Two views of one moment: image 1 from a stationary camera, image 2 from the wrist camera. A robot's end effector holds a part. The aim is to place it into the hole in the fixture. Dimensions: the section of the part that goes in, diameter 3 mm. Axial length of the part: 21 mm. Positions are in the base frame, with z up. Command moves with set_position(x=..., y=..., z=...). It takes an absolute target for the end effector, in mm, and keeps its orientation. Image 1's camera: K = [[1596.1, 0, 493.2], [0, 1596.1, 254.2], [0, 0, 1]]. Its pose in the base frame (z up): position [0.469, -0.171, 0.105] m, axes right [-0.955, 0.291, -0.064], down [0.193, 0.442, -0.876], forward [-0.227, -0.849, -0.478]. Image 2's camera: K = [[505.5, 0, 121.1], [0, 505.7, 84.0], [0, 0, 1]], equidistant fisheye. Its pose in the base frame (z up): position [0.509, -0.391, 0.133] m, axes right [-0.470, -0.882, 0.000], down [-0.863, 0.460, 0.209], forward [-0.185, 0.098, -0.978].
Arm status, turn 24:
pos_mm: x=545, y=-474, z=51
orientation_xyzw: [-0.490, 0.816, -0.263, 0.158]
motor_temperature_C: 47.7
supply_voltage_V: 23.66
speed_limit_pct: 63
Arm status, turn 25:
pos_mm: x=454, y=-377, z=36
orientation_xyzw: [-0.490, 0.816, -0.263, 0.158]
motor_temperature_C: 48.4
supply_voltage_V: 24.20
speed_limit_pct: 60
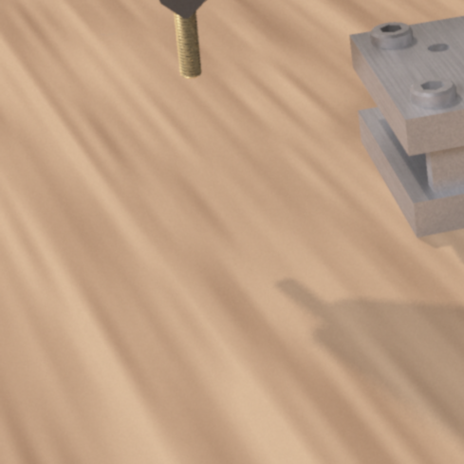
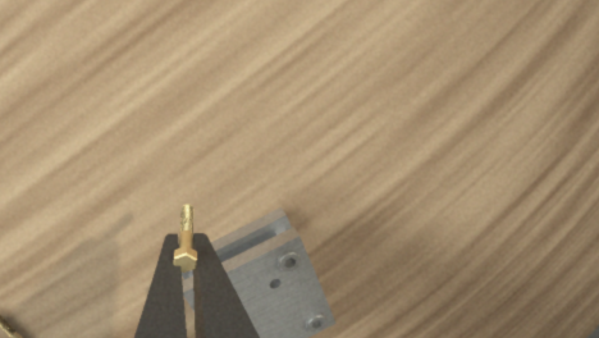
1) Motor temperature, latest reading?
48.4 C
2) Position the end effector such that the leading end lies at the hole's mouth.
set_position(x=416, y=-388, z=29)
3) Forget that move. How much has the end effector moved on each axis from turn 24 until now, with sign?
x=-91, y=97, z=-15
